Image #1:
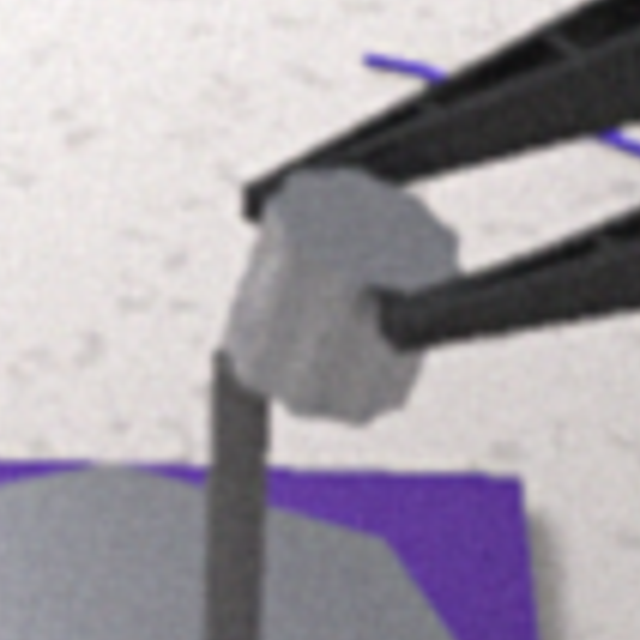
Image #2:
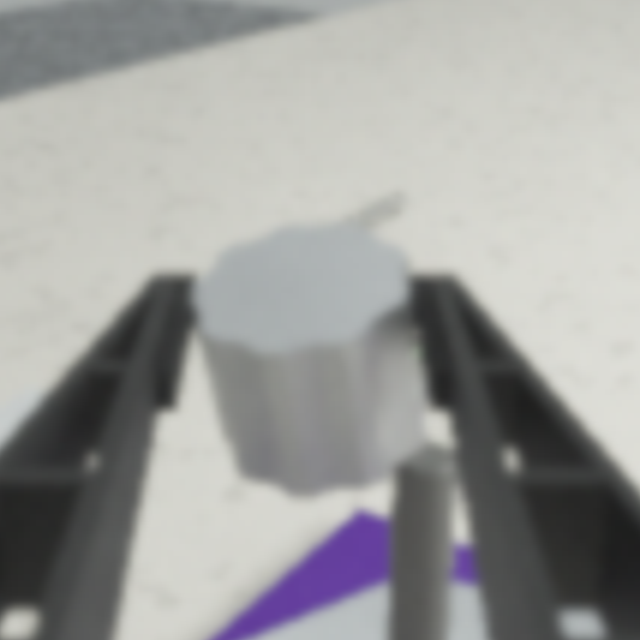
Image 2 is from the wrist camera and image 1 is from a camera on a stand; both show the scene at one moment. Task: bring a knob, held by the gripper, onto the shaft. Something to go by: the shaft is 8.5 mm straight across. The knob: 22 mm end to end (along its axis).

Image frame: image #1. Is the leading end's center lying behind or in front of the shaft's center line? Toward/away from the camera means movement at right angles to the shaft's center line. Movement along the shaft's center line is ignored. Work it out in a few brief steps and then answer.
Image #1: leading end at (314, 364), shaft at (242, 355)
Image #2: leading end at (326, 426), shaft at (424, 454)
Let g be the gap along the axis, d the offset away from image #1's camera, and s the offset to the right in image #1
s ≈ 9.4 mm
In image #1 it looks -0.7 mm out along the axis: 0.81 g + 0.58 d - 0.01 s = -0.7
In image #2 it looks -12.3 mm across the axis (right is positive): 0.87 d - 0.49 s = -12.3
Solving: g = 5.6 mm, d = -8.8 mm
Answer: In front
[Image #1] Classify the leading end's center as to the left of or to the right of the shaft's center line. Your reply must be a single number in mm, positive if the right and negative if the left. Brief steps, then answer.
Leading end at (314, 364), shaft at (242, 355)
Gap along the axis ≈ 5.5 mm
Pushed straight on, it lands at (312, 398)
Its miss has a component of 72.1 px to the right
Scale that way ≈ 7.63 px/mm
Offset = 72.1 / 7.63 = 9.4 mm
Answer: +9.4
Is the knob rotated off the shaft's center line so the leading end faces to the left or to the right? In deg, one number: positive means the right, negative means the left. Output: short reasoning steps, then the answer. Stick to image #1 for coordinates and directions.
Leading end at (314, 364)
20 mm back along its center line: (363, 241)
If it were straight, that would be at (322, 235)
The difference has a component of 41.5 px to the right
At about 8.01 px/mm, that's 41.5 / 8.01 = 5.2 mm
Its upper end leans asin(5.2 / 20) = 15° that way, so its leading end points to the left
Answer: -15
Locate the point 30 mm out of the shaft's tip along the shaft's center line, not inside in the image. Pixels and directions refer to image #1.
(250, 164)
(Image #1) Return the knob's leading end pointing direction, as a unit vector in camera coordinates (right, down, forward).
[-0.25, 0.76, 0.60]
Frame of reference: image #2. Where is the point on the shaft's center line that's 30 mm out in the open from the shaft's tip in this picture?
(433, 232)
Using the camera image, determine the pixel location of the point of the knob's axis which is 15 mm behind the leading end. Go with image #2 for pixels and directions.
(308, 330)
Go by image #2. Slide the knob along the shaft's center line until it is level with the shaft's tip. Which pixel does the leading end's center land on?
(325, 465)
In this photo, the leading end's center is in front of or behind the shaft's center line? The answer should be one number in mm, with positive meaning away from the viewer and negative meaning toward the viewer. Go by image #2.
-3.4
